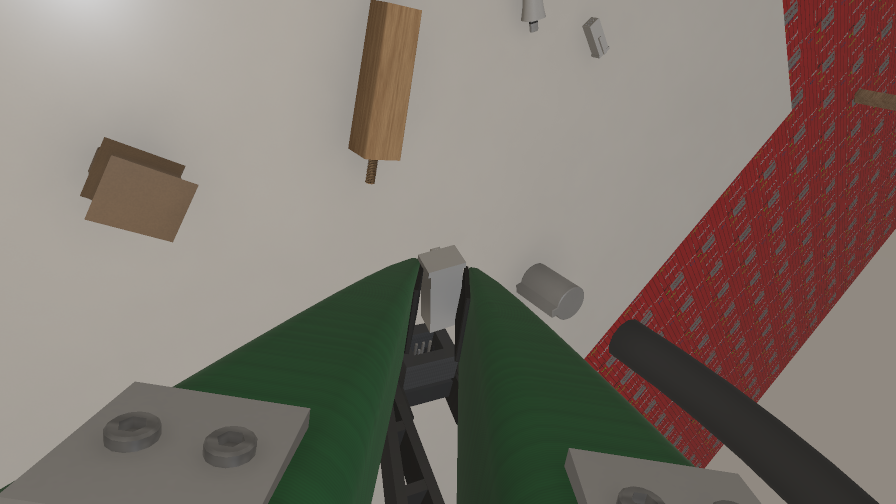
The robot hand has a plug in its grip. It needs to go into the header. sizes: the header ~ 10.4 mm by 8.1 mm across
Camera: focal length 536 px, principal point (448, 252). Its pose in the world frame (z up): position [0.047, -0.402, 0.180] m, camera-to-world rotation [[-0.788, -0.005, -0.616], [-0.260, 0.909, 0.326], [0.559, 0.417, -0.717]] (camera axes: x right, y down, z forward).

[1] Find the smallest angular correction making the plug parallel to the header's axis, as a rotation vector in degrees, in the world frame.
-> [0, -2, -8]
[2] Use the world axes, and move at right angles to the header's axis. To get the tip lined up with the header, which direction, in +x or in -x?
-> +x
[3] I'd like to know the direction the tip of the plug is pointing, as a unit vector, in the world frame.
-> [-0.39, 0.90, -0.19]
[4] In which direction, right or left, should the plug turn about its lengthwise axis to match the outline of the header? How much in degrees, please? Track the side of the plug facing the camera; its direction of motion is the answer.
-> 1 deg left
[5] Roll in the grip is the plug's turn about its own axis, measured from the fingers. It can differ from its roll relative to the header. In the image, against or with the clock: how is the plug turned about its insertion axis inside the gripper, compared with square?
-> against the clock
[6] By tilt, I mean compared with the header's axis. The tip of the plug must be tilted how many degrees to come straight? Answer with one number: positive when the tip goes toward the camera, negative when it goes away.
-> +5°
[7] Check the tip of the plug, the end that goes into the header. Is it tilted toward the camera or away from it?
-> Away from it
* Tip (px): (439, 320)
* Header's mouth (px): (424, 342)
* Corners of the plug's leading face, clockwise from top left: (421, 316), (449, 307), (459, 324), (430, 333)
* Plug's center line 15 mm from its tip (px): (441, 286)
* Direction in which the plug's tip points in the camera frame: [-0.03, 0.74, 0.67]
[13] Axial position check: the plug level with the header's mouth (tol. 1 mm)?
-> No
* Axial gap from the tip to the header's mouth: 11.9 mm
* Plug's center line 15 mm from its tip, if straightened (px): (447, 285)
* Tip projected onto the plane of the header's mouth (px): (434, 345)
